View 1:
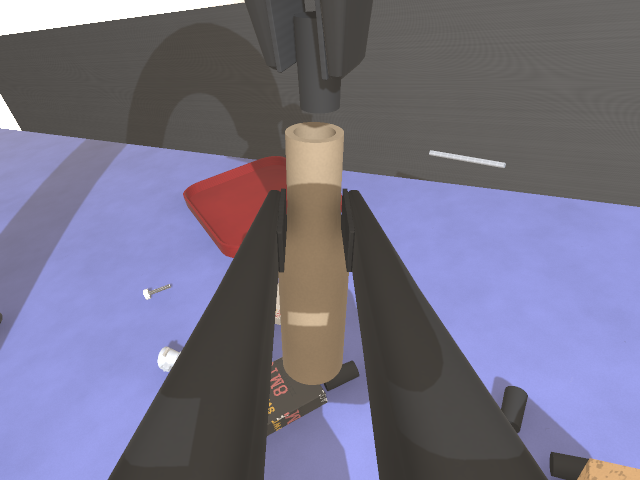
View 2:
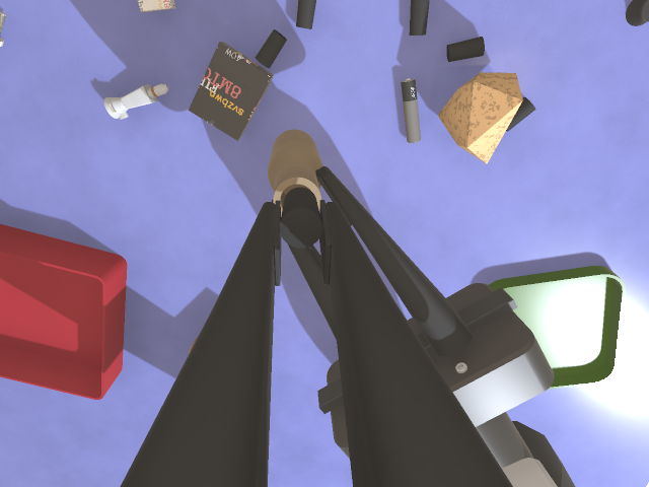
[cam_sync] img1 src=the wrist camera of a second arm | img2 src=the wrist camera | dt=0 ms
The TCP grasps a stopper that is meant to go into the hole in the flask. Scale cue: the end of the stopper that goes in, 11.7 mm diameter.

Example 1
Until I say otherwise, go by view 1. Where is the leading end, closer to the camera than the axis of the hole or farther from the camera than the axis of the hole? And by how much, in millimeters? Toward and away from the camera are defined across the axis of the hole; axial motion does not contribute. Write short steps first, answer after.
View 1: leading end at (320, 106), hole at (314, 131)
View 2: leading end at (300, 202), hole at (297, 200)
Let g be the gap along the axis, d the offset away from view 1's camera, and s the offset to the right in view 1
s ≈ 1.5 mm
In view 1 it looks 6.8 mm out along the axis: 0.94 g + 0.34 d = 6.8
In view 2 it looks 0.7 mm out along the axis: 0.28 g - 0.84 d - 0.47 s = 0.7
Solving: g = 7.0 mm, d = 0.7 mm
Final answer: 0.7 mm farther

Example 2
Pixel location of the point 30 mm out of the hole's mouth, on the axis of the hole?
(315, 13)

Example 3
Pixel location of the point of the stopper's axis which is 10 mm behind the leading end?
(319, 69)

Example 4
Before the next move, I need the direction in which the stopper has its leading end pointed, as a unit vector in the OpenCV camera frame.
[0.02, 0.81, 0.59]

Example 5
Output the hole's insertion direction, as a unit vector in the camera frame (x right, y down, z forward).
[-0.02, 0.82, 0.57]

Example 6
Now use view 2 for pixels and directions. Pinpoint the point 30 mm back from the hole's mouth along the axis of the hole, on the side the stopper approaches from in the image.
(299, 230)

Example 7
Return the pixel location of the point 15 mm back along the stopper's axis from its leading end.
(300, 218)

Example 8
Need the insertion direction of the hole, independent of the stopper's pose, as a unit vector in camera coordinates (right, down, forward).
[-0.08, -0.38, 0.92]

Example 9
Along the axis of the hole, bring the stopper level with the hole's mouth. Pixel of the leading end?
(300, 197)

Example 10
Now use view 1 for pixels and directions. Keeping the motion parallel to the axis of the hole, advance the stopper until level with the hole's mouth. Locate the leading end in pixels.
(319, 131)

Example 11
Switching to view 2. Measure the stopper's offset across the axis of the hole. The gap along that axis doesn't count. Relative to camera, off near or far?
Near

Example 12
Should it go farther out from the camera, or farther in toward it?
Farther out from the camera, 1.3 mm.

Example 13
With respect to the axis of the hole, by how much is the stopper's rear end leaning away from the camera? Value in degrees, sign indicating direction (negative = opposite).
2

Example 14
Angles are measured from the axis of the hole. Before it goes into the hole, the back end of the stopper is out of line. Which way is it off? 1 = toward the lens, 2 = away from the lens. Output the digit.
2
